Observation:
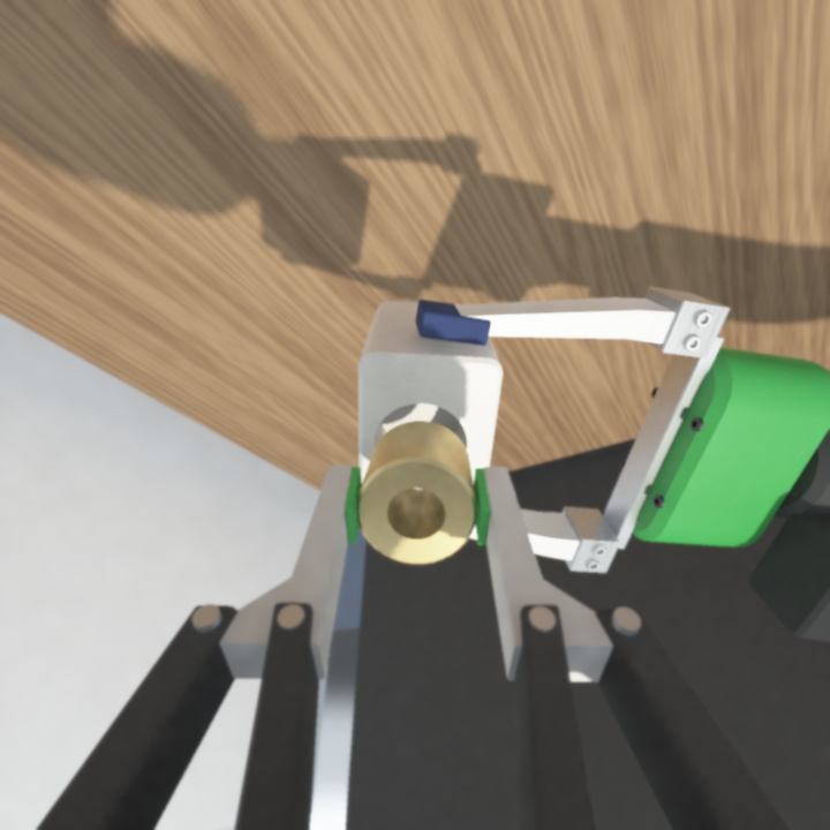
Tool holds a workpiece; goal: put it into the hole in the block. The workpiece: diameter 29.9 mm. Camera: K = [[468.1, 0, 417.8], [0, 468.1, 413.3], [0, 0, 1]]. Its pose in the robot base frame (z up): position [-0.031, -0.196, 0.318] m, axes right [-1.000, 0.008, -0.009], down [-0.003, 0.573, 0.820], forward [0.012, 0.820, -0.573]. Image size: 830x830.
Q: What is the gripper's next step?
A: Swing the workpiece's back end 8 degrees away from the viewer, pivoting on its leading end. Then push it straight in.
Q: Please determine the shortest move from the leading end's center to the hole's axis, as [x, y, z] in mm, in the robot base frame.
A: [0.0, 0.2, 0.1]
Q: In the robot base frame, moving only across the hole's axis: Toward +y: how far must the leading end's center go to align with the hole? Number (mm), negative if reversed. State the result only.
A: 0
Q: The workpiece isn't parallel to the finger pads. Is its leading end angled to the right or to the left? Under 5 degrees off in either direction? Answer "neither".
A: neither
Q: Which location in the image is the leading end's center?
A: [420, 467]
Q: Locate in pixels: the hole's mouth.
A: [420, 445]
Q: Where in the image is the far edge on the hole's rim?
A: [420, 483]
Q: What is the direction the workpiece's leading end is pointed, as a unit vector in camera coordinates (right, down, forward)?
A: [0.04, -0.32, 0.95]
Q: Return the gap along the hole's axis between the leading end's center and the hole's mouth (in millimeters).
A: 13 mm
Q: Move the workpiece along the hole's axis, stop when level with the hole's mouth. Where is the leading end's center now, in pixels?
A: [420, 445]
